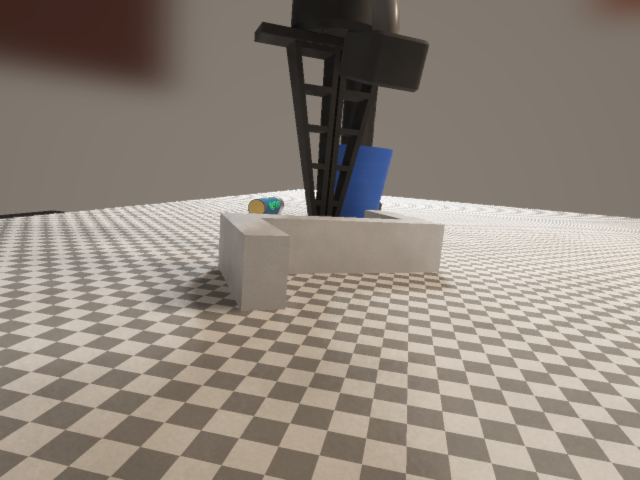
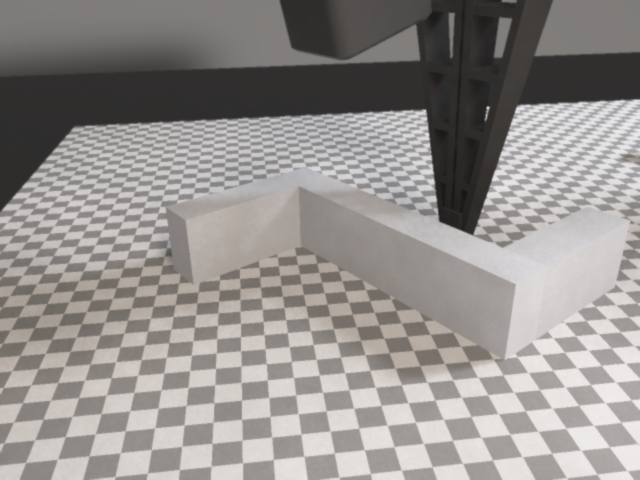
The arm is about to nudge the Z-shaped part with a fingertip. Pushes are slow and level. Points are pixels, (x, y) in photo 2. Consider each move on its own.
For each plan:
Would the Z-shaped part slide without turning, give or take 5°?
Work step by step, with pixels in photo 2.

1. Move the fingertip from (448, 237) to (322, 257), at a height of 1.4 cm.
Center of mass: (387, 246)
Looking along the push, its line passes 0.2 cm right of the center of mass.
That leaves almost no lever to turn it.
Answer: Yes.

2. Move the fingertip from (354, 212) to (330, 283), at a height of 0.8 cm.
Center of mass: (387, 246)
Looking along the push, its line passes 2.0 cm right of the center of mass.
Pushing on the right turns it counterclockwise.
Answer: No.

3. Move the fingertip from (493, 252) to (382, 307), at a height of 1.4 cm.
Center of mass: (387, 246)
Looking along the push, its line passes 3.1 cm left of the center of mass.
Pushing on the left turns it clockwise.
Answer: No.
